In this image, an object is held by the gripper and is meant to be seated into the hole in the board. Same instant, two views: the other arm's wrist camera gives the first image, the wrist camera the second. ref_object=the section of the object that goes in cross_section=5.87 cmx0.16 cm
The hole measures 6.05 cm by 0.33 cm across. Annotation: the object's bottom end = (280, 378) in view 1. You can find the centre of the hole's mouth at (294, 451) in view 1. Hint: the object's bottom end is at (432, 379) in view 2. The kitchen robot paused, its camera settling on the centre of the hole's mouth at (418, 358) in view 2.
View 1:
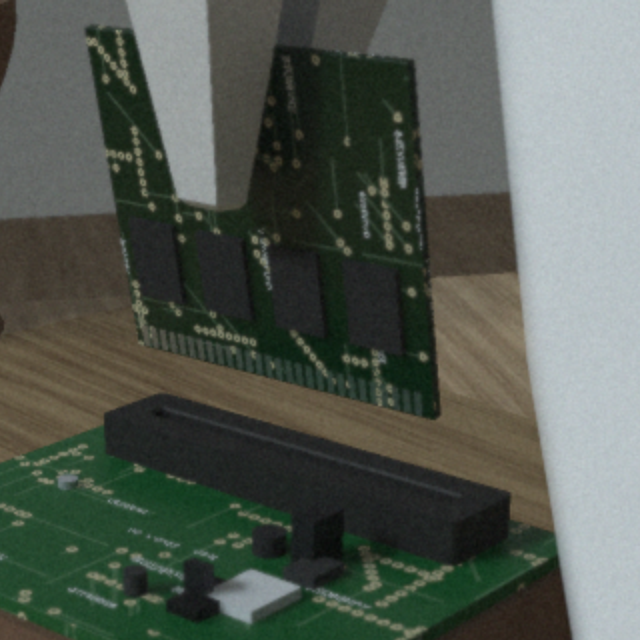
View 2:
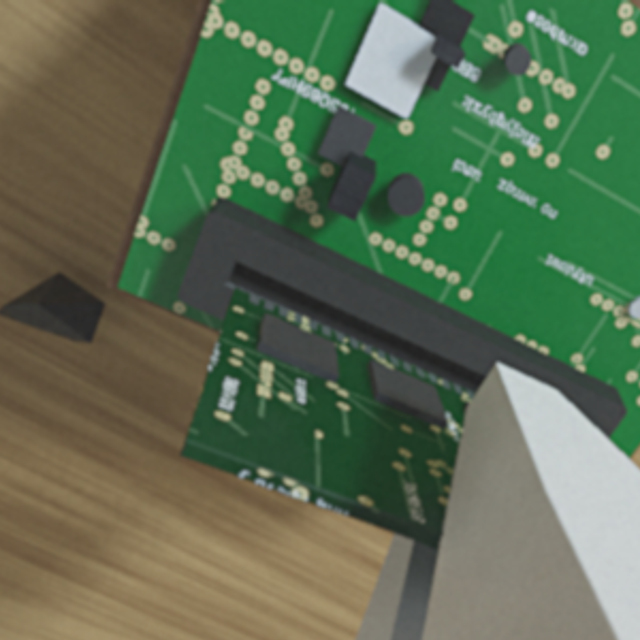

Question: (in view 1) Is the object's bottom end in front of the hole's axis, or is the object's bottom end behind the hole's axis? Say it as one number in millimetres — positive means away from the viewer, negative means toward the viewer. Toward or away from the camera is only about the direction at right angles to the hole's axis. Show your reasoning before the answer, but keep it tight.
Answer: View 1: leading end at (280, 378), hole at (294, 451)
View 2: leading end at (432, 379), hole at (418, 358)
Let g be the gap along the axis, d the offset away from view 1's camera, and s the offset to the right in view 1
s ≈ -2.3 mm
In view 1 it looks 11.1 mm out along the axis: 0.94 g + 0.35 d = 11.1
In view 2 it looks 3.1 mm out along the axis: 0.45 g + 0.88 d + 0.14 s = 3.1
Solving: g = 12.8 mm, d = -2.7 mm
=> -2.7
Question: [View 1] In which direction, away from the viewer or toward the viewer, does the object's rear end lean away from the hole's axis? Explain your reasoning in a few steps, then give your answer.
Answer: If it were straight, the object would be seen about 72° from end-on
It's seen about 64° from end-on
Its rear end leans 72 - 64 = 8° toward the viewer, so its leading end points away from the viewer
=> Toward
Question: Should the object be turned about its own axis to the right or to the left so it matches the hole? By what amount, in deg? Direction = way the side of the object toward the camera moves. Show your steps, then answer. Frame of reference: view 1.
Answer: Across its leading end, its midline runs from (146, 344) to (432, 417)
Matched to the hole, that would run from (147, 344) to (432, 418)
So it's rolled about 0°
=> 0°
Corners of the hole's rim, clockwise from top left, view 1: (149, 412), (163, 407), (459, 494), (446, 501)
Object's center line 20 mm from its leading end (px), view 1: (265, 257)
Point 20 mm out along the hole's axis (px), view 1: (296, 328)
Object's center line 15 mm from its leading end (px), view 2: (447, 417)
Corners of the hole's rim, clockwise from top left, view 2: (235, 263), (582, 423), (572, 438), (227, 283)
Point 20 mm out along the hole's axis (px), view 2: (422, 423)
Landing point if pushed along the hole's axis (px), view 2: (428, 340)
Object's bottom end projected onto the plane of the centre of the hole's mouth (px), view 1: (280, 456)
